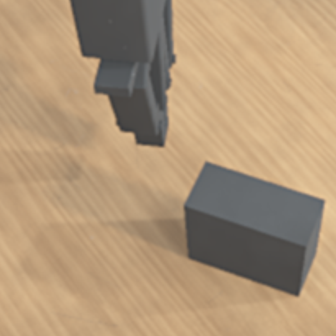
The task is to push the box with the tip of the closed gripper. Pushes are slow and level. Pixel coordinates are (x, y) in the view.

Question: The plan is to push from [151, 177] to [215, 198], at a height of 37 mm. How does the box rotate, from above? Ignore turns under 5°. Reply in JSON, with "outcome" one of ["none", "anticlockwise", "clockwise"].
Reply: {"outcome": "none"}
